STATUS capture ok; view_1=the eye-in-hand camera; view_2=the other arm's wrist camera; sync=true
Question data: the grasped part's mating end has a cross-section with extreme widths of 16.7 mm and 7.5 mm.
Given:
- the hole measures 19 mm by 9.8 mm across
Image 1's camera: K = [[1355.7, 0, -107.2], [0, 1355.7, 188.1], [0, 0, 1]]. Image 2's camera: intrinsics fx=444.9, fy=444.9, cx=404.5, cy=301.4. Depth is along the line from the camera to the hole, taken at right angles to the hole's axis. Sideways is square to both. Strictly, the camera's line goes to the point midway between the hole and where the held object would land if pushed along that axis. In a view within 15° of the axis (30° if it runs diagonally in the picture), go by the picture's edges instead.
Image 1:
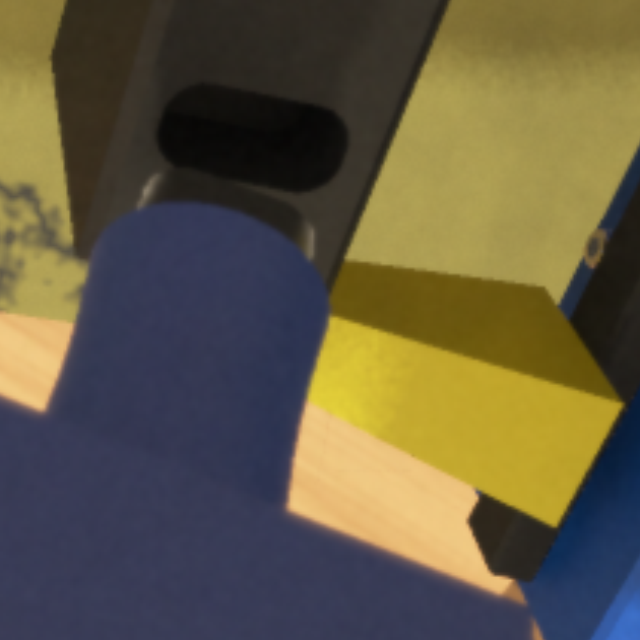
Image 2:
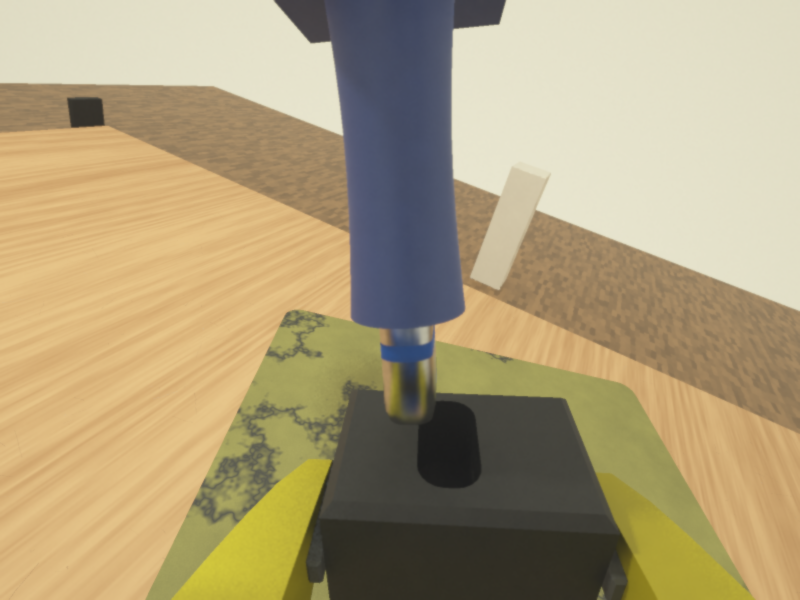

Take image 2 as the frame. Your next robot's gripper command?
Swing the grasped part's back end 5° right and 15° closer to the camera, pivoting on its leading end. Move the grasped part 5.8 mm right and 1.5 mm closer to the camera. Then slide it straight in.
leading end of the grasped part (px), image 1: (228, 212)
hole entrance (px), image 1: (252, 139)
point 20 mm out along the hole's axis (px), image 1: (293, 235)
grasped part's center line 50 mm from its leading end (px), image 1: (136, 554)
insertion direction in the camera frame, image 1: [0.06, -0.45, 0.89]
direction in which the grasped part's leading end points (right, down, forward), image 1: [0.33, -0.45, 0.83]
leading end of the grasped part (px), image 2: (413, 403)
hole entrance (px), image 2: (448, 439)
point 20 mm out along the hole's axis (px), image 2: (455, 334)
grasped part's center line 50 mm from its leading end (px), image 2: (393, 64)
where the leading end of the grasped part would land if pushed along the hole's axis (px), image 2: (413, 430)
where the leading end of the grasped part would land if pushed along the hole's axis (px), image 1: (218, 185)
